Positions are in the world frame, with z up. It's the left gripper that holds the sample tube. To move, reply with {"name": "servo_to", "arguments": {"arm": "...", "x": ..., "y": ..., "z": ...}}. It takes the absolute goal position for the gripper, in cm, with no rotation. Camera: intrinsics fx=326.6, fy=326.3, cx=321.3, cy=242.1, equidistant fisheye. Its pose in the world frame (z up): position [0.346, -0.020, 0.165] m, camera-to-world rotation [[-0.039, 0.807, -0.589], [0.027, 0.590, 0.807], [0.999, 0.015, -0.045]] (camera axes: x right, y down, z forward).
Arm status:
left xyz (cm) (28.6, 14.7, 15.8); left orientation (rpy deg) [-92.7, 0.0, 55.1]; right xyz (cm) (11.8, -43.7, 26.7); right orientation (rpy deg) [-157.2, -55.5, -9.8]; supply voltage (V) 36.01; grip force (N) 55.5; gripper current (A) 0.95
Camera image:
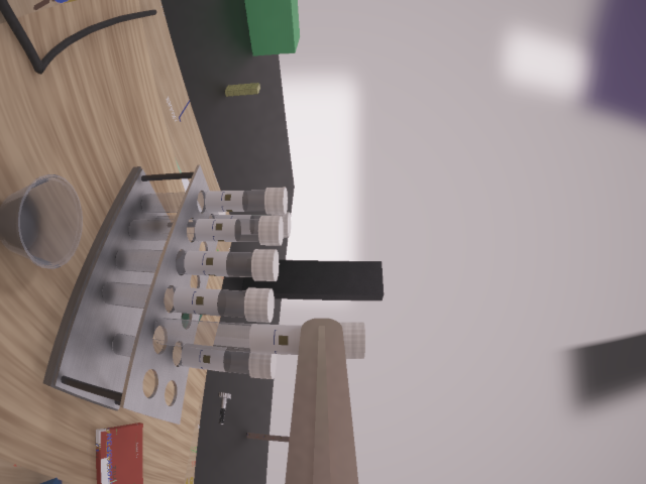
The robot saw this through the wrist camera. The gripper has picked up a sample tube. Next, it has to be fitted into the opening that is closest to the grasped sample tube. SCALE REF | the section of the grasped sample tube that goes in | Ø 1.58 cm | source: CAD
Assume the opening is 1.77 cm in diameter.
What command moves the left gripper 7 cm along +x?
{"name": "servo_to", "arguments": {"arm": "left", "x": 35.6, "y": 14.7, "z": 15.8}}
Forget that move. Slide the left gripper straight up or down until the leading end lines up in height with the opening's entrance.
{"name": "servo_to", "arguments": {"arm": "left", "x": 28.6, "y": 14.7, "z": 15.8}}
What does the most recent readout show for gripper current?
0.95 A
